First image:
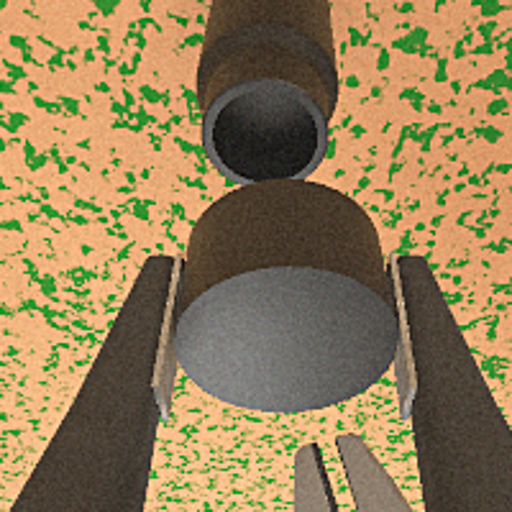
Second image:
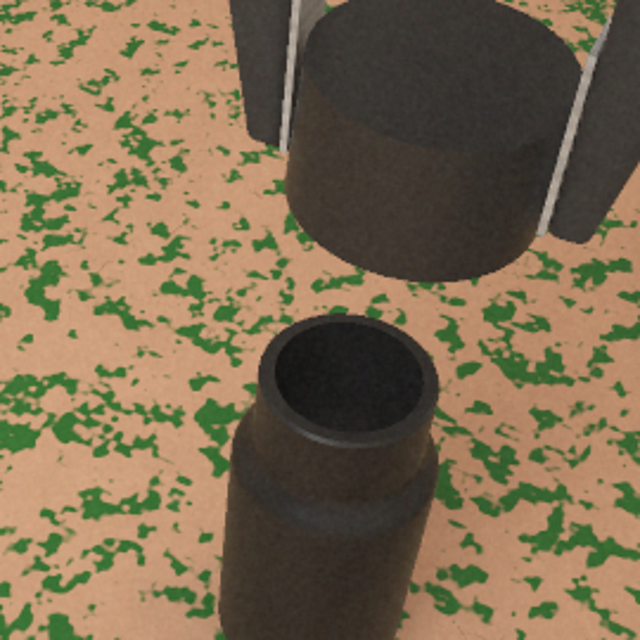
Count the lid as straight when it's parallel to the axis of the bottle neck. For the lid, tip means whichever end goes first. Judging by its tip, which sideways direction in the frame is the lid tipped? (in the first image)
Left

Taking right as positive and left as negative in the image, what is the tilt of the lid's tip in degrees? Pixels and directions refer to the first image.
-1.5°

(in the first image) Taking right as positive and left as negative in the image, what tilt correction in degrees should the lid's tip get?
1.5°

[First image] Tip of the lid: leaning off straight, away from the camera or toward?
Away

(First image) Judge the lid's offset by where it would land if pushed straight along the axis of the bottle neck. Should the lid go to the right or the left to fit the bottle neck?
It should go to the left.
